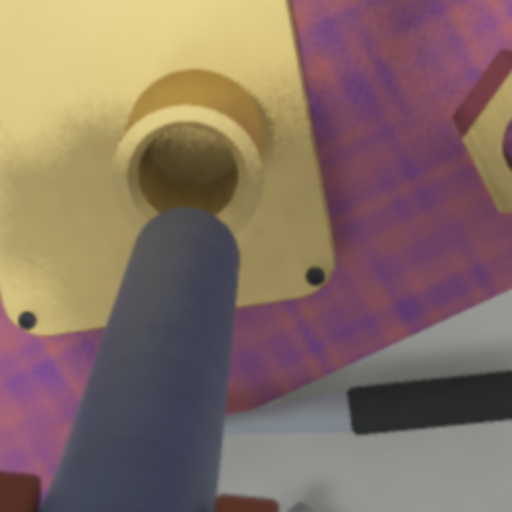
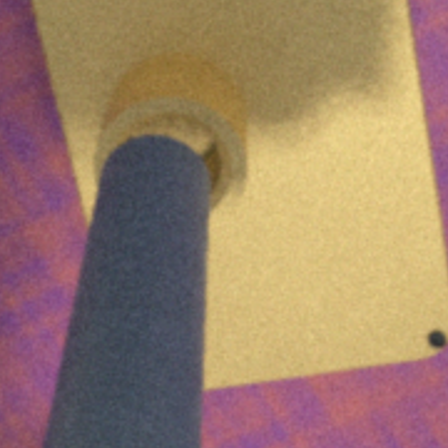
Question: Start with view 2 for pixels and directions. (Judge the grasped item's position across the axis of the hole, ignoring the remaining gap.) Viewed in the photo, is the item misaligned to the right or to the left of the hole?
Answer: Left

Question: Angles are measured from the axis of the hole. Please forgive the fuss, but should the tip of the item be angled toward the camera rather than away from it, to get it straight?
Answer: No

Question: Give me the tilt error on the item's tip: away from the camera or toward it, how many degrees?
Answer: Toward the camera, 3°

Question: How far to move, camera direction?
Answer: 6.9 mm away from the camera.
